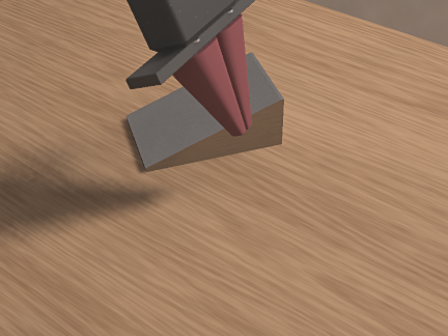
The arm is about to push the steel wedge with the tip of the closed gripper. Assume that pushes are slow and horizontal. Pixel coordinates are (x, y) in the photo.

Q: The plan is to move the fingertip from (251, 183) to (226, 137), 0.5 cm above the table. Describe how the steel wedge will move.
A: It slides along with almost no turn.
